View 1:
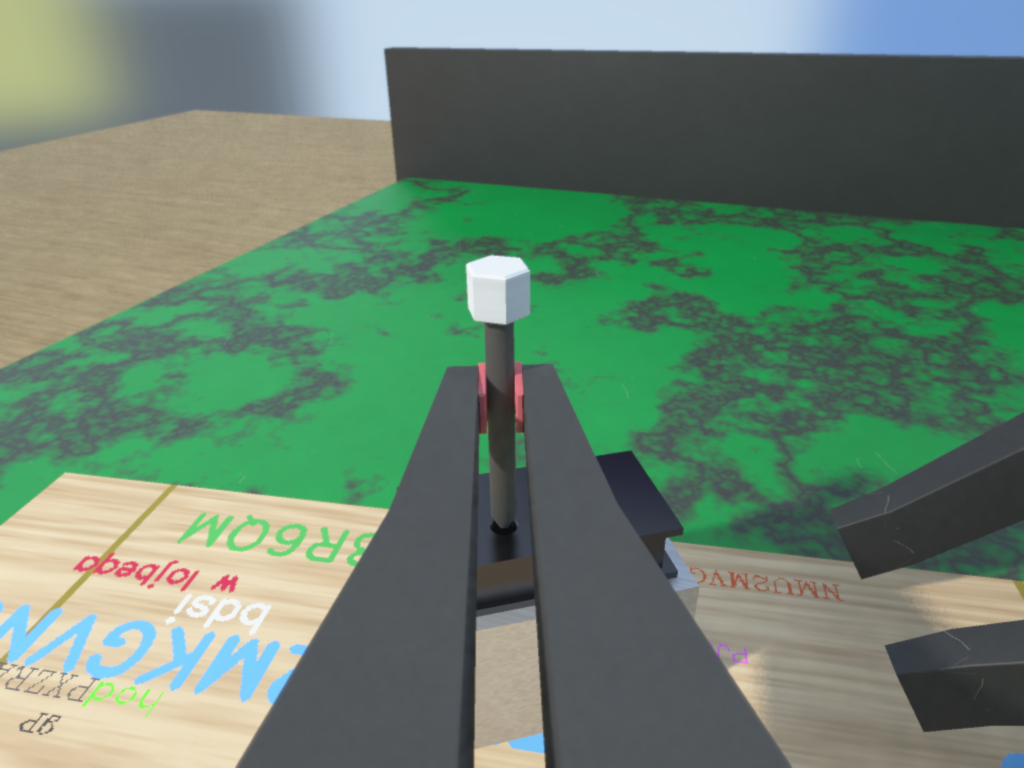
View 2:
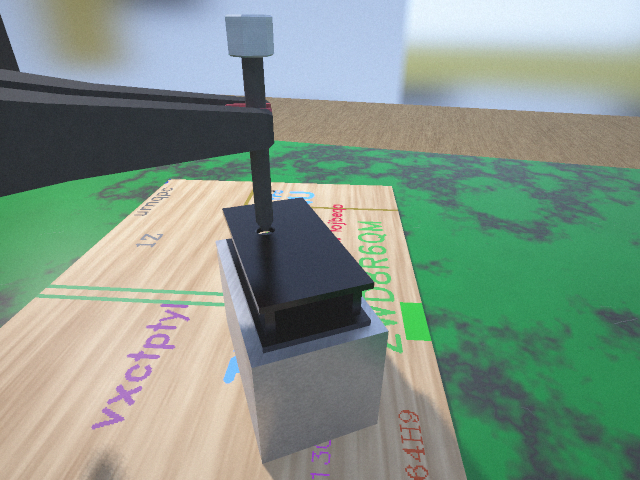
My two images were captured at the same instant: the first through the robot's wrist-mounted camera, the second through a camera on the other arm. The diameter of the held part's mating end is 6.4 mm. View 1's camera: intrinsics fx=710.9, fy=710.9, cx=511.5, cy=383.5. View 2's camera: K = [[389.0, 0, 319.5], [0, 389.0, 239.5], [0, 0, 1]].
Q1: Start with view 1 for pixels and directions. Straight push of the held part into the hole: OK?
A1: Yes. It's lined up and straight, so slide it straight in.
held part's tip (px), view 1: (503, 525)
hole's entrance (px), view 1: (503, 525)
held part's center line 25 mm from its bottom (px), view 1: (501, 442)
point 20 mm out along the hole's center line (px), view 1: (502, 460)
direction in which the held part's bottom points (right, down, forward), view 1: [0.01, 0.87, 0.50]
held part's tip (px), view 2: (265, 229)
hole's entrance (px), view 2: (265, 230)
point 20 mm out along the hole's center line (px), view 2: (261, 178)
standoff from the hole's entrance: 0.2 mm
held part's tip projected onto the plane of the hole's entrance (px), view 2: (265, 230)
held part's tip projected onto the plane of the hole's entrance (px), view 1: (503, 525)
